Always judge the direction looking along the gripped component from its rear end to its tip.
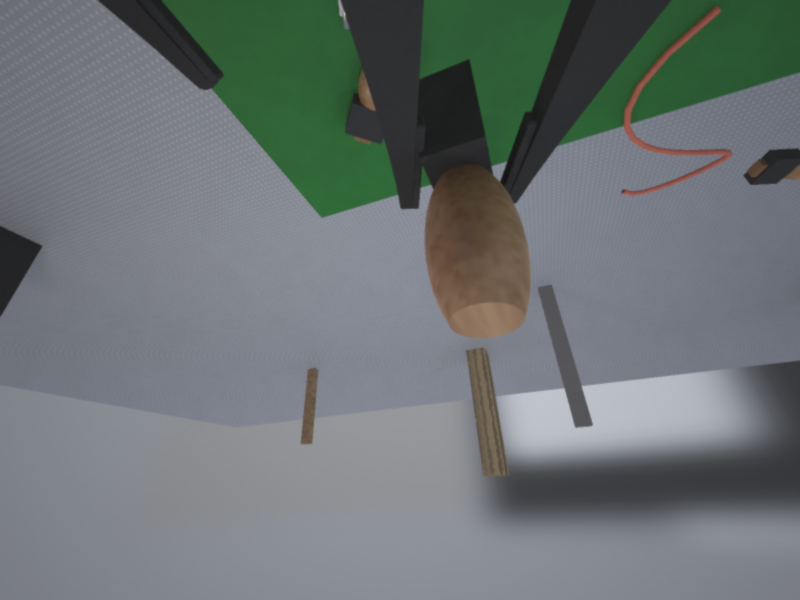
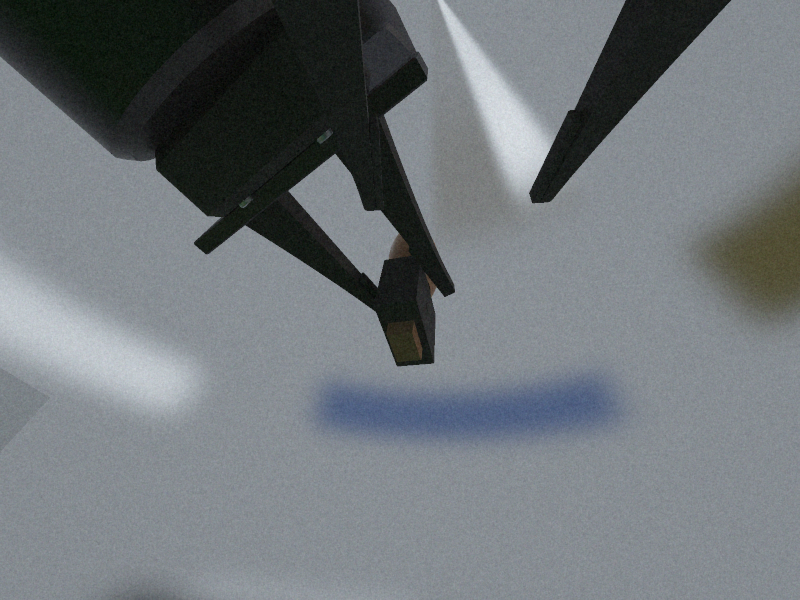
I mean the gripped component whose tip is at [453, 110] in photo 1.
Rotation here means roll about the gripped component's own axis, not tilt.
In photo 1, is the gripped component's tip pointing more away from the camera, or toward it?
away

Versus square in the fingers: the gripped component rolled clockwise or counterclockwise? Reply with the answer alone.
counterclockwise
